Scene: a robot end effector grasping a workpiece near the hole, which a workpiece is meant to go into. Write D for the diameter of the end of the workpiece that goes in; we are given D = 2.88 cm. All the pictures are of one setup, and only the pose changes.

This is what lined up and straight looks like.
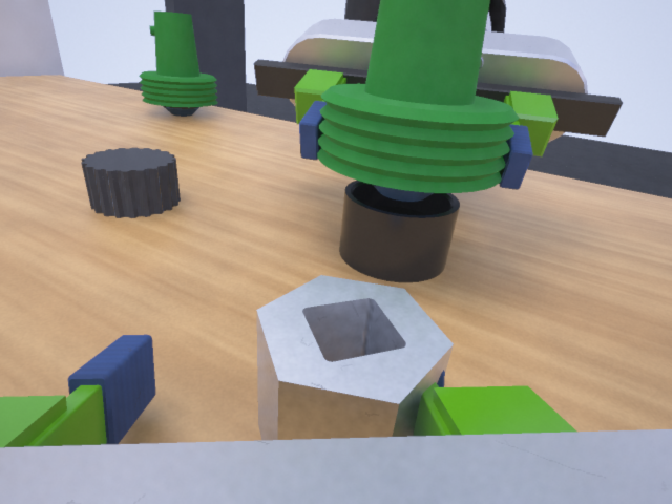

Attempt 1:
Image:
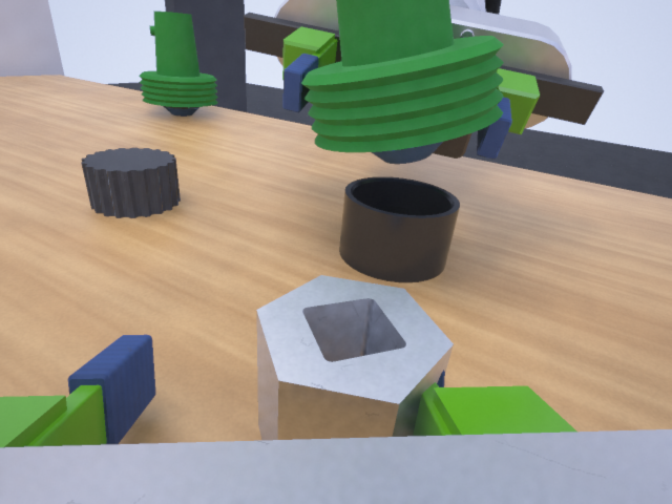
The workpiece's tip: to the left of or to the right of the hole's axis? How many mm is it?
left, 0.3 mm
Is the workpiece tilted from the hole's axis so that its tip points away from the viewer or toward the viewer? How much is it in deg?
away, 3 degrees
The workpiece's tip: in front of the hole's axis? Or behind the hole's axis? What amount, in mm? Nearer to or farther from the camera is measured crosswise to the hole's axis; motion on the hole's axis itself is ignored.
behind, 3.7 mm
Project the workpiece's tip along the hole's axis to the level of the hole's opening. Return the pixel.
(401, 191)
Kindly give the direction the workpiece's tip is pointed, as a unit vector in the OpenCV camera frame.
[0.18, 0.86, 0.47]

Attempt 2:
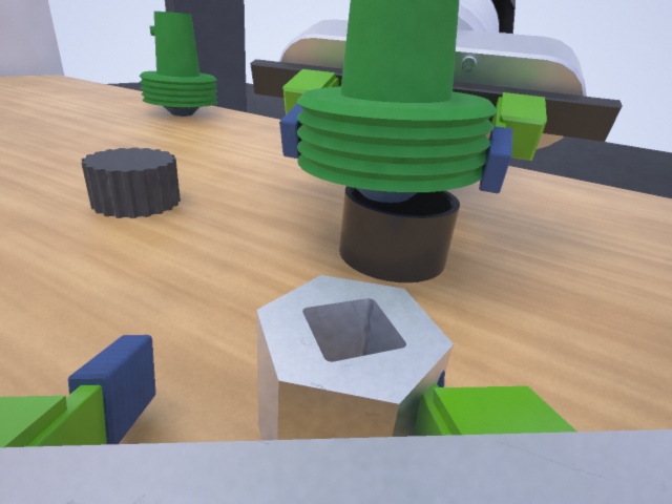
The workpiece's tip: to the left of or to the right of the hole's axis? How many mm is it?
left, 5.1 mm
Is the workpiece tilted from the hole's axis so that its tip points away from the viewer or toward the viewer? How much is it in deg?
0 degrees
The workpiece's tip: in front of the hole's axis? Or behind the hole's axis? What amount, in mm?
in front, 2.8 mm
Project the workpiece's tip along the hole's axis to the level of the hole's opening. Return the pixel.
(385, 195)
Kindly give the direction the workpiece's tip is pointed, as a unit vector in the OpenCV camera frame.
[-0.03, 0.89, 0.46]

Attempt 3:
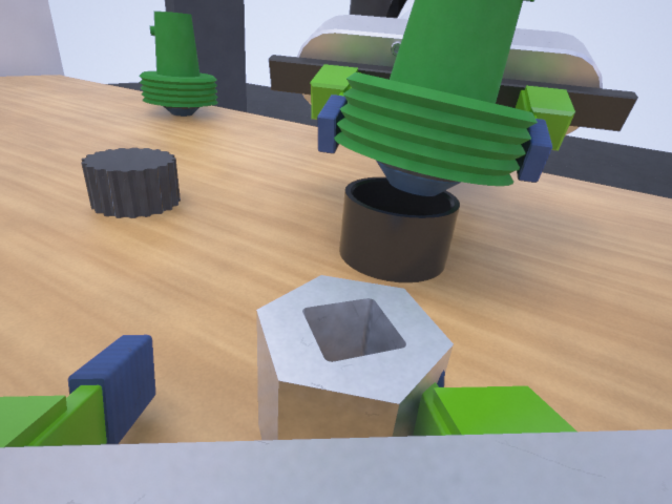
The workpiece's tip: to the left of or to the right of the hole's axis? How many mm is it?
right, 3.2 mm
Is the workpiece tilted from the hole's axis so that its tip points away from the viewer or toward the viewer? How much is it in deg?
toward, 5 degrees
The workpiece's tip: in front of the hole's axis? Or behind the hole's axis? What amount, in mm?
behind, 1.3 mm
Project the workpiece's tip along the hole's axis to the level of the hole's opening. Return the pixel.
(411, 195)
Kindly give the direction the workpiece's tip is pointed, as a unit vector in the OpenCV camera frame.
[-0.20, 0.89, 0.40]

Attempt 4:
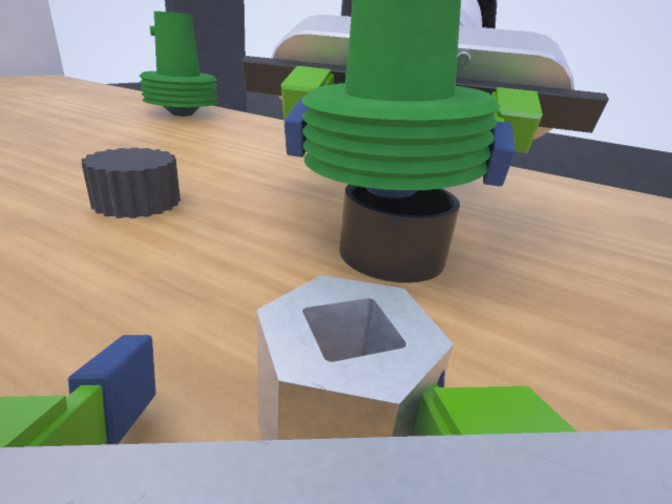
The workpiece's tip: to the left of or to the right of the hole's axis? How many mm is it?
left, 3.7 mm
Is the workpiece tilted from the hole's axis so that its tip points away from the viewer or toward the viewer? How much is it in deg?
away, 2 degrees
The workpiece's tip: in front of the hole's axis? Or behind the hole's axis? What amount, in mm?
behind, 0.4 mm
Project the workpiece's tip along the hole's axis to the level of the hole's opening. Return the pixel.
(390, 193)
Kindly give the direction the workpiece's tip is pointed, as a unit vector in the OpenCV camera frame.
[-0.01, 0.87, 0.49]

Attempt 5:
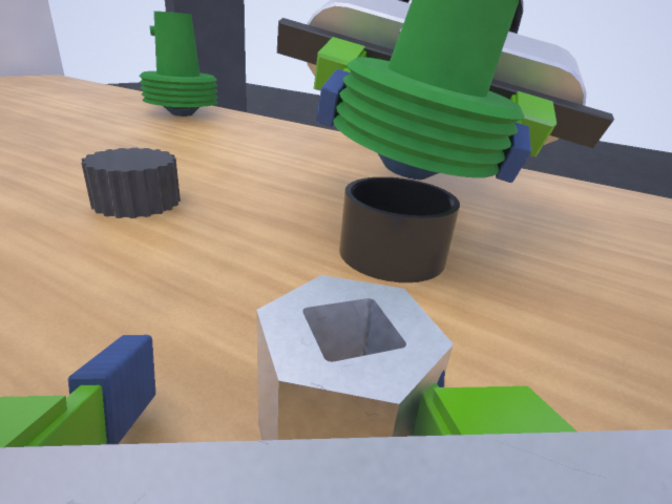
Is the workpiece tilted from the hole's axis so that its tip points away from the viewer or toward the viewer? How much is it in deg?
away, 1 degree
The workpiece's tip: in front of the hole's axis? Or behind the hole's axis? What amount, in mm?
behind, 12.4 mm
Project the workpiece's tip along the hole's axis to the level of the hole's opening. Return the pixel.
(403, 183)
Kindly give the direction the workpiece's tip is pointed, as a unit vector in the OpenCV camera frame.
[-0.24, 0.83, 0.51]

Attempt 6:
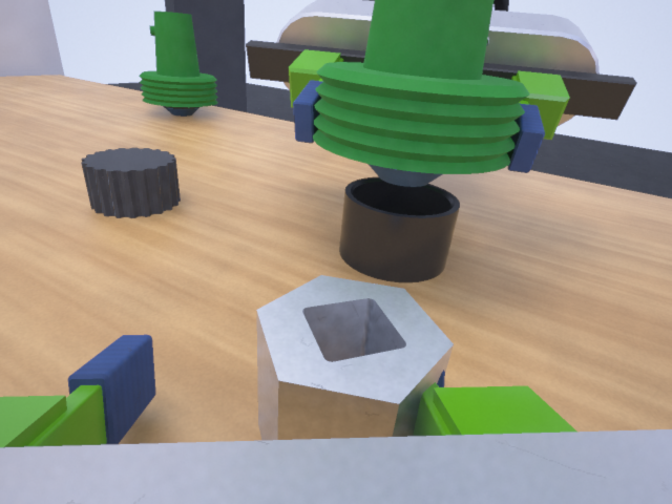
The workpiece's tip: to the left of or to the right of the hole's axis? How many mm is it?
left, 0.3 mm
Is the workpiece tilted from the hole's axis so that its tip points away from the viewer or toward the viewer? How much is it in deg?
0 degrees
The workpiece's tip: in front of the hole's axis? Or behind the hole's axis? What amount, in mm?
in front, 5.9 mm
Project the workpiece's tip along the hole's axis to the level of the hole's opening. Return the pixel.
(399, 200)
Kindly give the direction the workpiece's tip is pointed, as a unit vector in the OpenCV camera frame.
[-0.08, 0.88, 0.47]

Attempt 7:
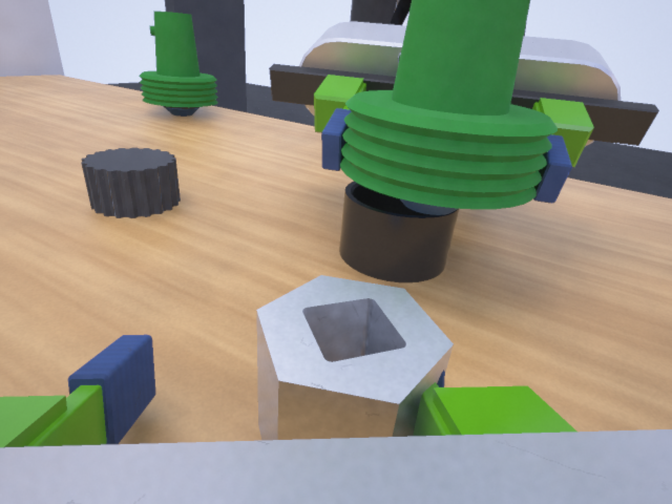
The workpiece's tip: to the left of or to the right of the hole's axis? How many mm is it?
right, 8.9 mm
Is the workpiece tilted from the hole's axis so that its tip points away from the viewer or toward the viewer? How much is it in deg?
0 degrees
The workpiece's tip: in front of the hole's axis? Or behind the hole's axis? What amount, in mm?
in front, 6.1 mm
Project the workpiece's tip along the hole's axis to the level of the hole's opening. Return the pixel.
(428, 205)
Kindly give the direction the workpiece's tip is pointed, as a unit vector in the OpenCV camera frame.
[-0.08, 0.88, 0.47]
